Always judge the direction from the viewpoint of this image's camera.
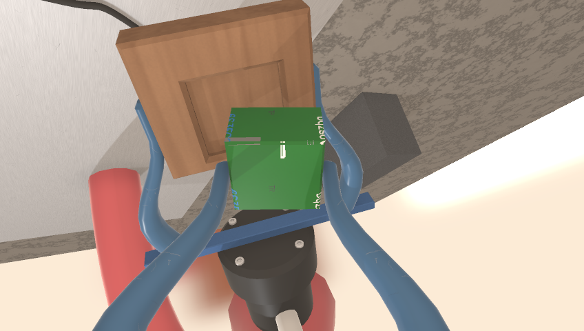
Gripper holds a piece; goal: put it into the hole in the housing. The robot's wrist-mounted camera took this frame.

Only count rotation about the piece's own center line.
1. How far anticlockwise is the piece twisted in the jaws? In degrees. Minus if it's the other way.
0
